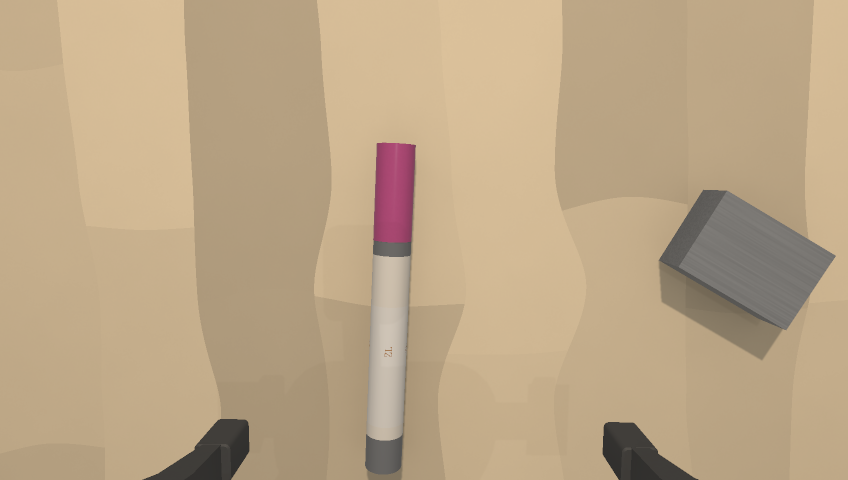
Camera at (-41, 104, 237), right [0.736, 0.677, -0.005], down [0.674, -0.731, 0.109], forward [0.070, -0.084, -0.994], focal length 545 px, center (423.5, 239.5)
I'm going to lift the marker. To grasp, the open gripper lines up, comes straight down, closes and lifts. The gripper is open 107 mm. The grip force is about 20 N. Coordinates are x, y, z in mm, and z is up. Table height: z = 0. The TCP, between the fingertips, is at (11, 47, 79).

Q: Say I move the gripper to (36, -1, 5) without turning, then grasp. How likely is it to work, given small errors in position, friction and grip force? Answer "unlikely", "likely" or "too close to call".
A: too close to call
